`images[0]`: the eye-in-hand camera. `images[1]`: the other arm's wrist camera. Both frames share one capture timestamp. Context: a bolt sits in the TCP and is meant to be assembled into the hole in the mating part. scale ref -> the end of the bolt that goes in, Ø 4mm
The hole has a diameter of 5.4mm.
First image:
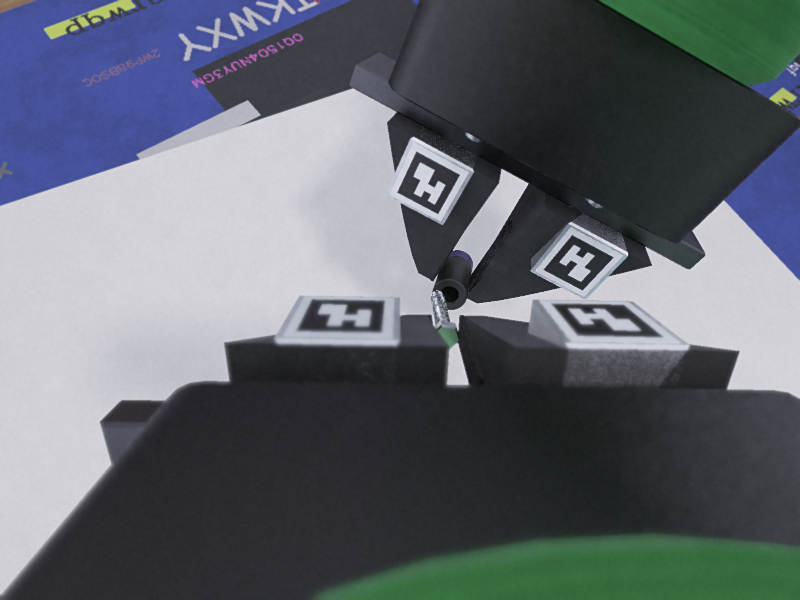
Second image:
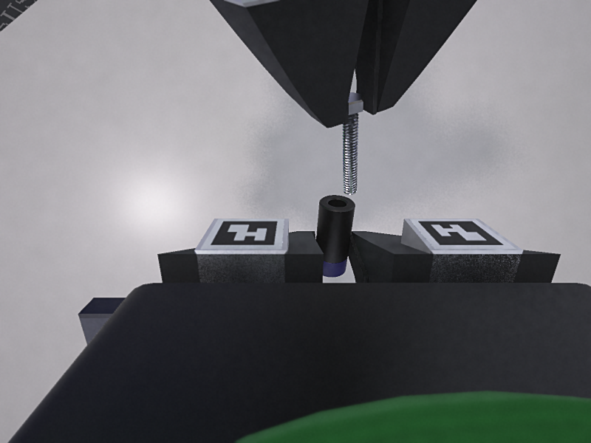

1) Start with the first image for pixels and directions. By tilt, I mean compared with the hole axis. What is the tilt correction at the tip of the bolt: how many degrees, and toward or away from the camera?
9° toward the camera
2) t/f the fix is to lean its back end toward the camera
false
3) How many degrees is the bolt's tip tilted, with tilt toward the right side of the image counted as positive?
-11°
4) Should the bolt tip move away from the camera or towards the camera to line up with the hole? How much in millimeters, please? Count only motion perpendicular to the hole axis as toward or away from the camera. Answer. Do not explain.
0.5 mm away
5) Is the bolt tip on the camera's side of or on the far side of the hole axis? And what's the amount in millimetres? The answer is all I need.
0.5 mm to the camera's side
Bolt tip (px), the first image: (437, 296)
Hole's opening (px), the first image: (449, 295)
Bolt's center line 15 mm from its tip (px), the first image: (441, 317)
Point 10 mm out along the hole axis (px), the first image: (444, 311)
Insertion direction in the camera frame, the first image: [0.22, -0.46, 0.86]
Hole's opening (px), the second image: (337, 202)
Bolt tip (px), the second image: (350, 191)
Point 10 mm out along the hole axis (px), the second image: (341, 170)
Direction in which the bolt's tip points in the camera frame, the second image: [0.11, 0.75, 0.66]
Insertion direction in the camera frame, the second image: [-0.04, 0.86, 0.50]
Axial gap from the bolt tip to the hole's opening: 3.6 mm
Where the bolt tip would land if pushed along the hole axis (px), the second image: (348, 202)
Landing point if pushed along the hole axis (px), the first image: (438, 291)
